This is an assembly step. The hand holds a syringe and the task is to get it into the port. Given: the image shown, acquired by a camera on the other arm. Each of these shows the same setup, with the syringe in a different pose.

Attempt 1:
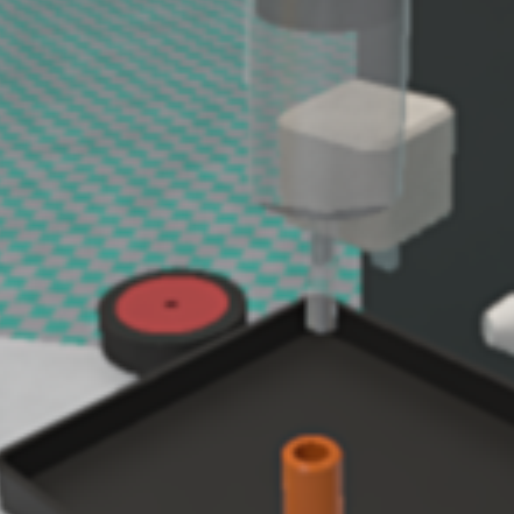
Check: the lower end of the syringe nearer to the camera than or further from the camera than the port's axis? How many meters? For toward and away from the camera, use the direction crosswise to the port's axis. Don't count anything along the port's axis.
Further, 0.003 m

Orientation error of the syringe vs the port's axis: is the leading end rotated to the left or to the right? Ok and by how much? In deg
Left, 2 degrees
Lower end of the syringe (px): [322, 325]
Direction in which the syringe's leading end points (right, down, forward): [0.03, 0.91, 0.41]

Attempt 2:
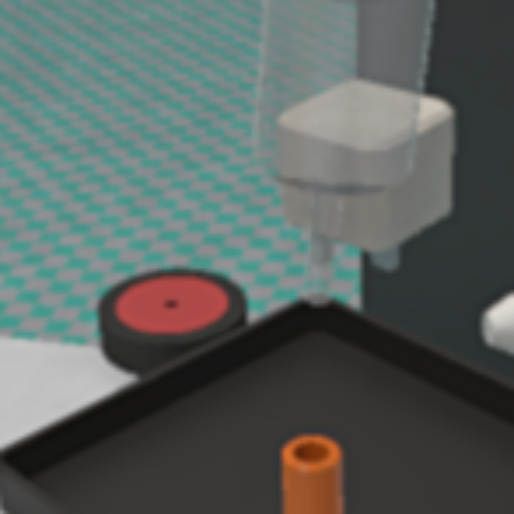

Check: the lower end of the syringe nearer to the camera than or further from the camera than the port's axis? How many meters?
Nearer, 0.001 m

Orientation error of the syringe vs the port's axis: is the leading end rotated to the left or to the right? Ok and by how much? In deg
Left, 7 degrees
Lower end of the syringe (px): [317, 297]
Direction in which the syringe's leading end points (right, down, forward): [-0.04, 0.89, 0.46]

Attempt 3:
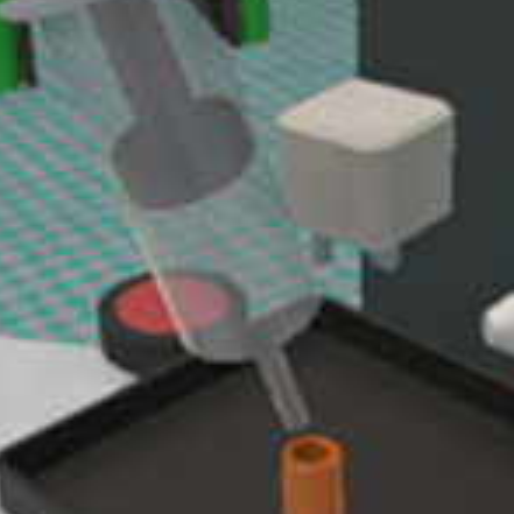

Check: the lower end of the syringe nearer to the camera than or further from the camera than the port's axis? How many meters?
Further, 0.007 m

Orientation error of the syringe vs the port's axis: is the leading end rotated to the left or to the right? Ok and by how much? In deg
Right, 16 degrees
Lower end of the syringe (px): [297, 422]
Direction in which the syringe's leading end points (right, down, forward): [0.36, 0.81, 0.47]

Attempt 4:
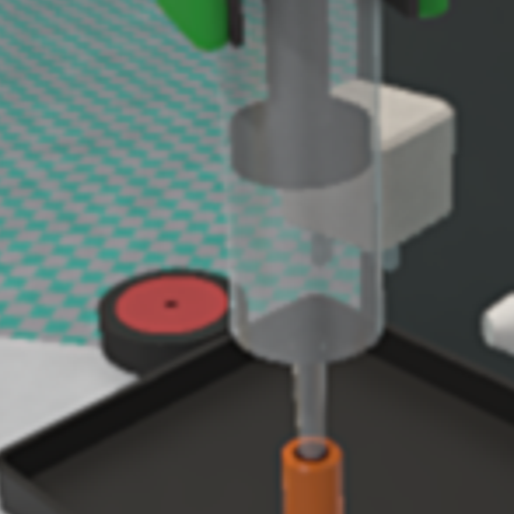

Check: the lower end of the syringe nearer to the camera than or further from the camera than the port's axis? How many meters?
0.000 m

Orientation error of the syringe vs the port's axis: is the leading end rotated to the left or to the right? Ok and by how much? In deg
0 degrees
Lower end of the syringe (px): [311, 451]
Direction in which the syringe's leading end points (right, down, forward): [0.07, 0.90, 0.42]

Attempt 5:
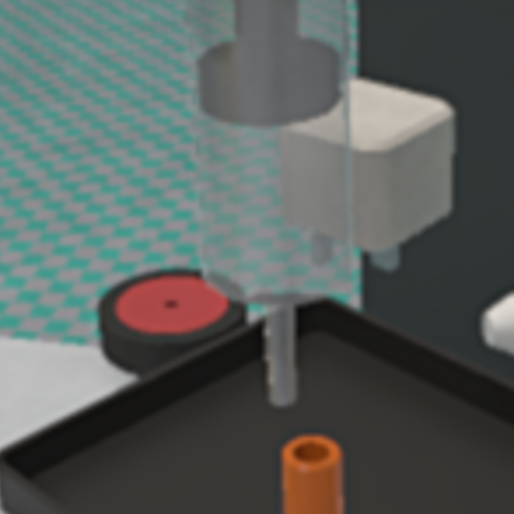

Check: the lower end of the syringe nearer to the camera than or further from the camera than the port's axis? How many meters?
Further, 0.001 m

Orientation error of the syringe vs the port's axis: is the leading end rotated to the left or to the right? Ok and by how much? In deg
0 degrees
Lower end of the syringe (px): [283, 399]
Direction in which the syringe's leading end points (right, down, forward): [0.07, 0.90, 0.42]

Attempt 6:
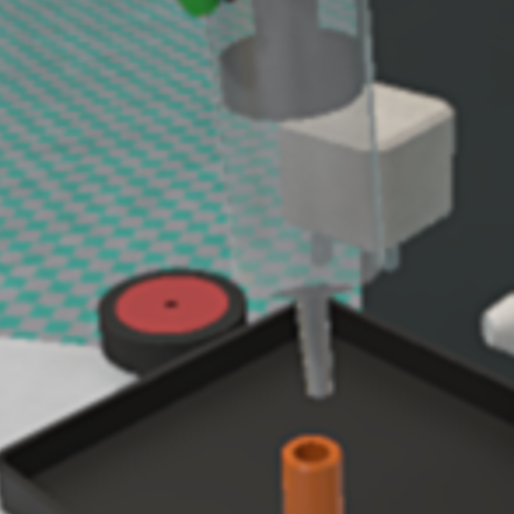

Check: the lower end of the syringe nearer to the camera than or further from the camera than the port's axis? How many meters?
Further, 0.002 m

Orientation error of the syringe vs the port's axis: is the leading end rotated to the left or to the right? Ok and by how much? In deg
Right, 3 degrees
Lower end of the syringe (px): [319, 390]
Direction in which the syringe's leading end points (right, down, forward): [0.12, 0.89, 0.43]
